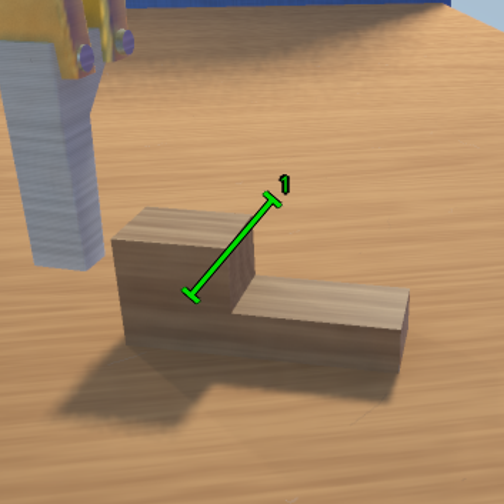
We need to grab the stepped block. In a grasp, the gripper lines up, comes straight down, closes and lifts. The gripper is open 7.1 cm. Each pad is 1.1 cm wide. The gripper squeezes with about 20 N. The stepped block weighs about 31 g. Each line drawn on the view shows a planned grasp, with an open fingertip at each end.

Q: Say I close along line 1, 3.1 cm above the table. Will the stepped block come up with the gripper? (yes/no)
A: yes
